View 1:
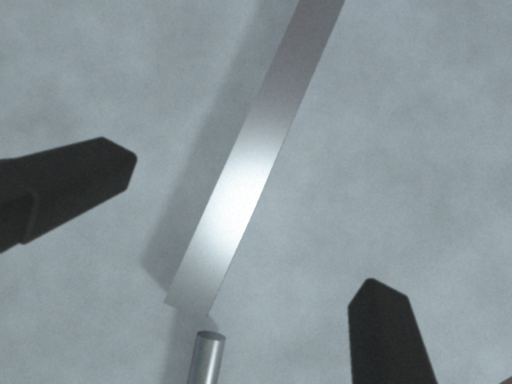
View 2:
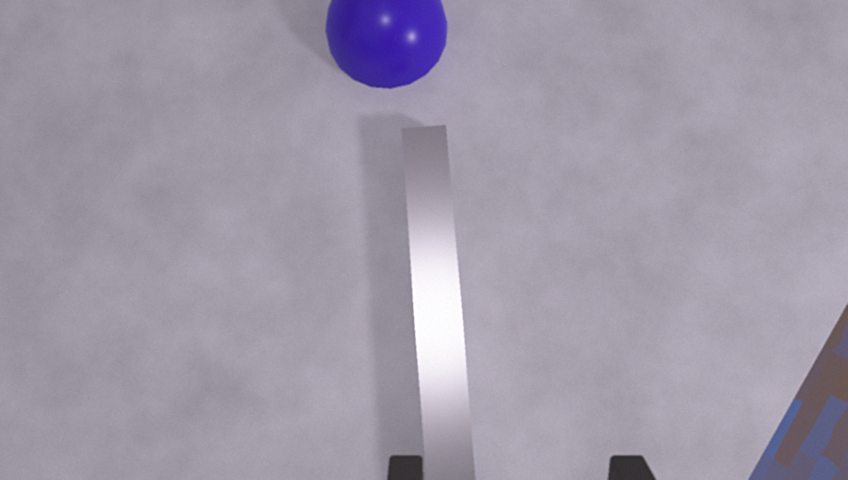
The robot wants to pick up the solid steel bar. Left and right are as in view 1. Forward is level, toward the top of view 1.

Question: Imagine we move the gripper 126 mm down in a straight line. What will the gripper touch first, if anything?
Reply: Nothing
